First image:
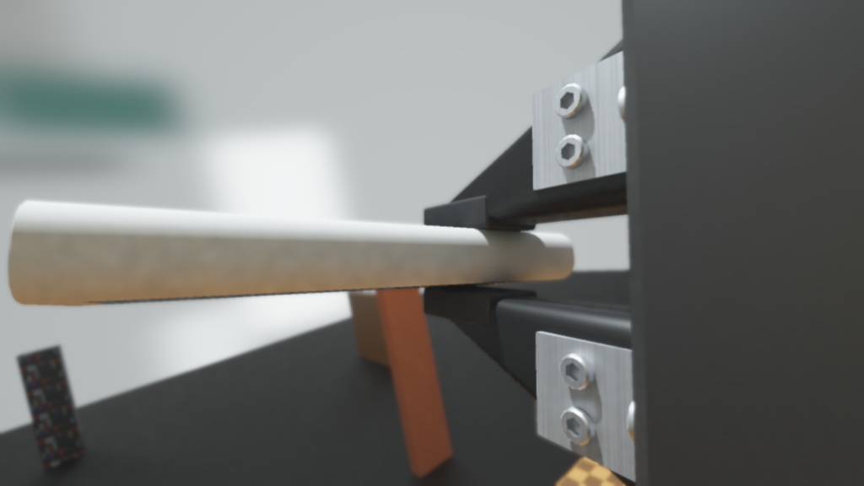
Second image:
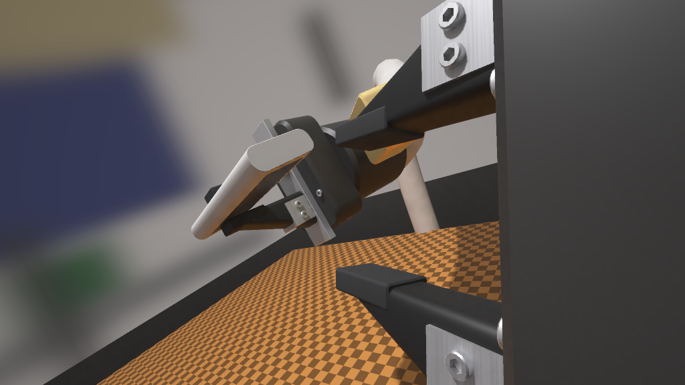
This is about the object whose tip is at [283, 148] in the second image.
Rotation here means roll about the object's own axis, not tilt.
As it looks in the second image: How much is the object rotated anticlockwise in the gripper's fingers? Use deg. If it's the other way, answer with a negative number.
6

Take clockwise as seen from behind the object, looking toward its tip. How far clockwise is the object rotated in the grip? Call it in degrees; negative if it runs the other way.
6

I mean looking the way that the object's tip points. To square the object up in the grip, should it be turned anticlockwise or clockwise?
Anticlockwise
